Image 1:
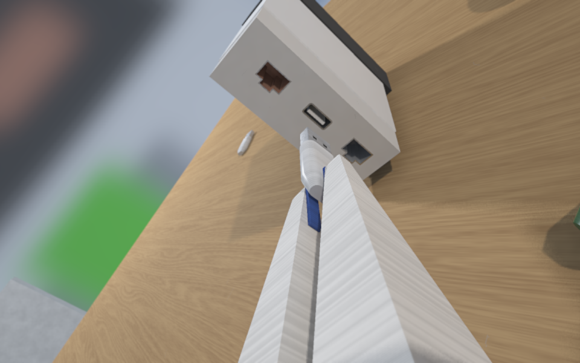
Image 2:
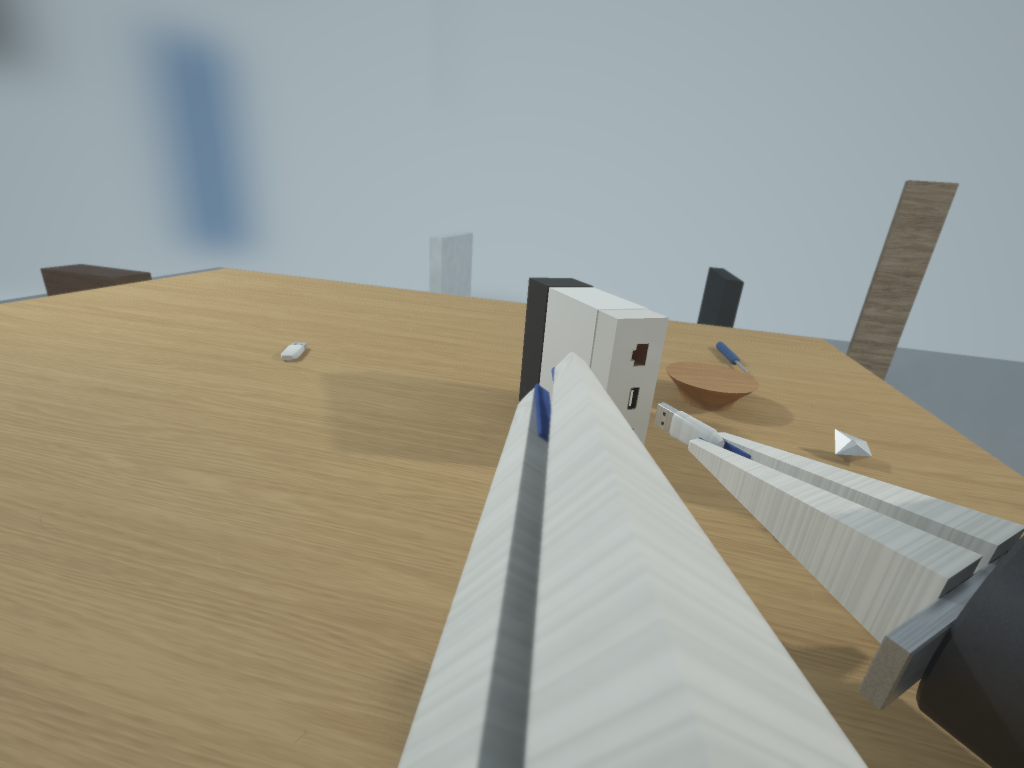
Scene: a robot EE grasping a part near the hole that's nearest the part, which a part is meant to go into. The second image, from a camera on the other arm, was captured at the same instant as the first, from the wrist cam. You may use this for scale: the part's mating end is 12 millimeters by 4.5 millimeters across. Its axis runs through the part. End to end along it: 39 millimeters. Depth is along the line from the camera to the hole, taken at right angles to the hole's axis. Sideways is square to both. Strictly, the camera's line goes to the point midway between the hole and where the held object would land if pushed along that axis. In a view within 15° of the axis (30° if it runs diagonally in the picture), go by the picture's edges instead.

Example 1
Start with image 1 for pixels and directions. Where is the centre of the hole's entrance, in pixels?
(317, 116)
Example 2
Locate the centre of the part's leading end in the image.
(315, 139)
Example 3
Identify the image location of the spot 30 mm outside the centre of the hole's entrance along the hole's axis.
(315, 153)
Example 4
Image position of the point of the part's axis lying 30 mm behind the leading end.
(320, 179)
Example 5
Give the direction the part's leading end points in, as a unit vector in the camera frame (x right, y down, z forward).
[0.00, -0.53, 0.85]
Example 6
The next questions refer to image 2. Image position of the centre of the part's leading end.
(658, 413)
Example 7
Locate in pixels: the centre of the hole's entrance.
(633, 398)
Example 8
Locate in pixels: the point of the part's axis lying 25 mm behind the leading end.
(696, 435)
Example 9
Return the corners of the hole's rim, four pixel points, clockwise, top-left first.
(631, 388), (639, 387), (635, 408), (627, 409)
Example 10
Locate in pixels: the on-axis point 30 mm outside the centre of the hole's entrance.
(667, 421)
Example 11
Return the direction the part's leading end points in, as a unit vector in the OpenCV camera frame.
[-0.46, -0.37, 0.81]
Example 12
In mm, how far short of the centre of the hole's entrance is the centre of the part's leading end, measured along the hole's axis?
21.8 mm
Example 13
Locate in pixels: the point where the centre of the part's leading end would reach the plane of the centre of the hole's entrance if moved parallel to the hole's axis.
(634, 396)
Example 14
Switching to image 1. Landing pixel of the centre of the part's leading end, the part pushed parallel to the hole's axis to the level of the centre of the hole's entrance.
(316, 114)
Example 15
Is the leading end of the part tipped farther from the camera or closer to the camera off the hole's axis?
farther
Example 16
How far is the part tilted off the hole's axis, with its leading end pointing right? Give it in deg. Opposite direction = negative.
-5
